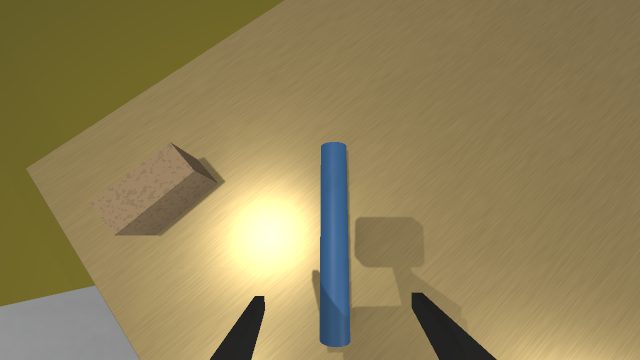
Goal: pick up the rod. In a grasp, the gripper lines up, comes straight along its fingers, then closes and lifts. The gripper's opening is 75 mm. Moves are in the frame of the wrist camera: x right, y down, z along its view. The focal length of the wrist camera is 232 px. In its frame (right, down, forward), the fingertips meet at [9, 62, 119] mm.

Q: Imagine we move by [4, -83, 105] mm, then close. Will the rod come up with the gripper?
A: No.

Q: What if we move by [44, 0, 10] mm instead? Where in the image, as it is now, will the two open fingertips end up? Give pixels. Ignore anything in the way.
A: [348, 293] and [483, 290]

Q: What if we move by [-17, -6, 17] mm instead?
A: [242, 276] and [370, 273]
